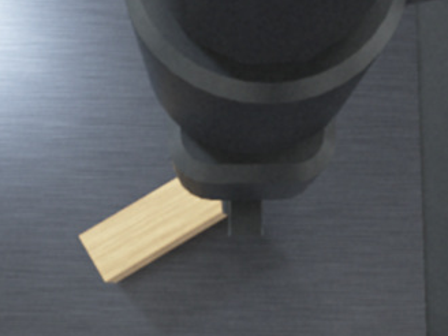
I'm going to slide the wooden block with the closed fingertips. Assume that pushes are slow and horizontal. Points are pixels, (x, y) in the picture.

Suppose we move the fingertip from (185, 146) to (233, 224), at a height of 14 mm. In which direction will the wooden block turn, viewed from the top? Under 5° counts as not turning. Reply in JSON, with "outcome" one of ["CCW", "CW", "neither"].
{"outcome": "CW"}
